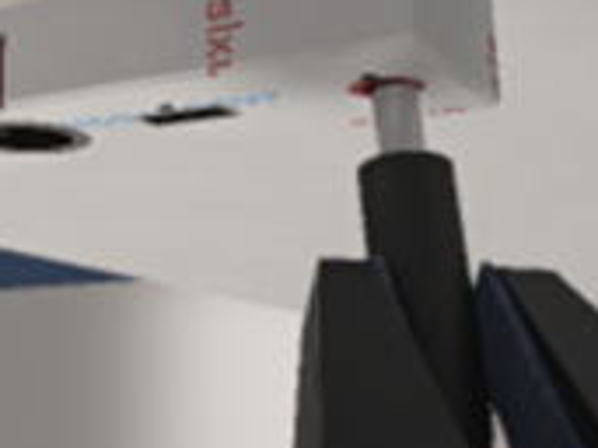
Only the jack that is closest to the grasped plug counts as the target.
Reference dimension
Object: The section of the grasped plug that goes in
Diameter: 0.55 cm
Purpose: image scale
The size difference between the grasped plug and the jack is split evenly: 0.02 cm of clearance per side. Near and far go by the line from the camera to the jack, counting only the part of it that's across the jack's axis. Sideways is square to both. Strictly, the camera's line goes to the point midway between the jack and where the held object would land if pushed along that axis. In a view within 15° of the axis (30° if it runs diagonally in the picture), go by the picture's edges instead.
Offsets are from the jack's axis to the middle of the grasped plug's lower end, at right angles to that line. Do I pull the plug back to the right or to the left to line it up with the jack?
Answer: left

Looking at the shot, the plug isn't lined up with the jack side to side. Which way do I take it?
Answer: Left

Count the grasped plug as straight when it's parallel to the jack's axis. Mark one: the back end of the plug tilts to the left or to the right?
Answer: right

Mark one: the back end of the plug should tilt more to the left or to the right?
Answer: left

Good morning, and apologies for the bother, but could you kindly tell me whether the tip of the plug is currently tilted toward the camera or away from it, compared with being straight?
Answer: Away

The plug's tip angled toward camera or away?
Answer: away

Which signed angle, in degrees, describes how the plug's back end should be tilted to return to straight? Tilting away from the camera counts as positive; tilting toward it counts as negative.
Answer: +10°
